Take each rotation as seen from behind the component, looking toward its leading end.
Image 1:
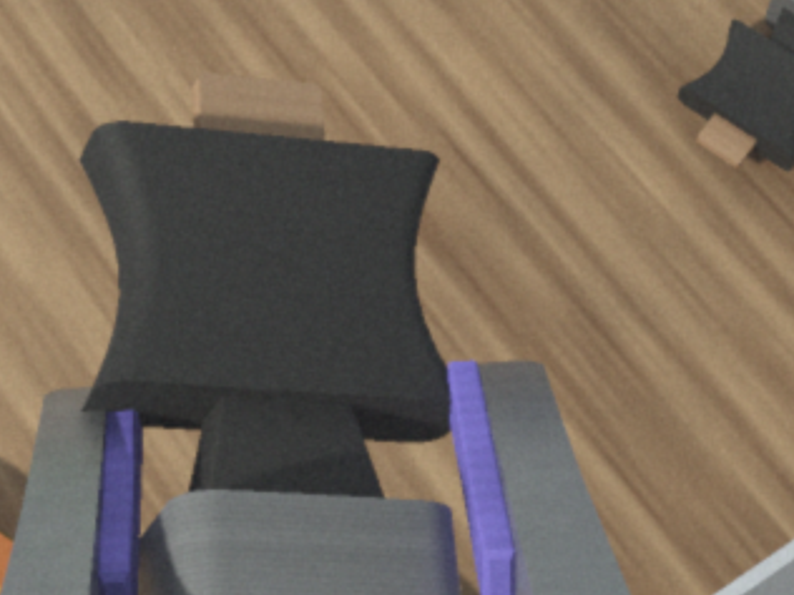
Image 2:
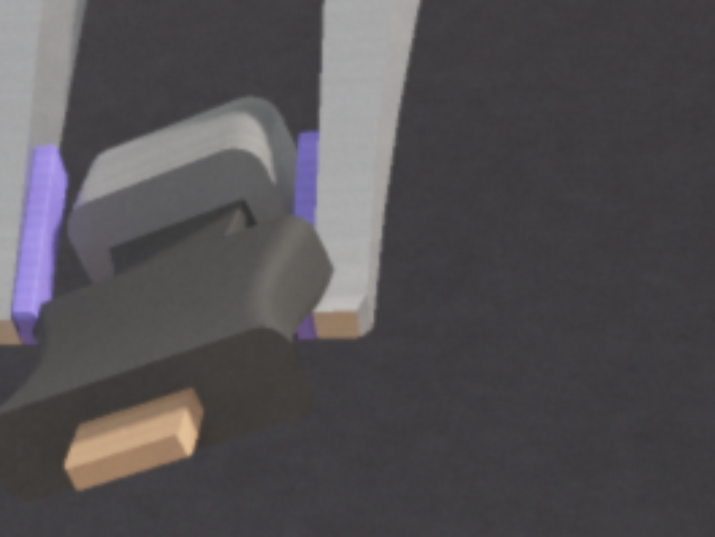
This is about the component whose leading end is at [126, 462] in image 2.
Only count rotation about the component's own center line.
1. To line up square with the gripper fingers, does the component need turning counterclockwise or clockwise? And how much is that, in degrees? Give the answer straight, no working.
counterclockwise, 19.2 degrees
